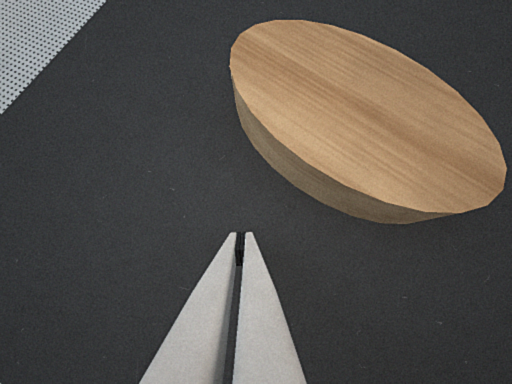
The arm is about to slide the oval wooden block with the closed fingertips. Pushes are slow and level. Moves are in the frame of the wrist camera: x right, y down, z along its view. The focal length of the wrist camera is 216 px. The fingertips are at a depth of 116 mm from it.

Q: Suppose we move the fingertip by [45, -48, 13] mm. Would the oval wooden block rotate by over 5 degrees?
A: No.

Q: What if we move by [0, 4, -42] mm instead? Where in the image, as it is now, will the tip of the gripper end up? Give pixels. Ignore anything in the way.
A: [233, 278]
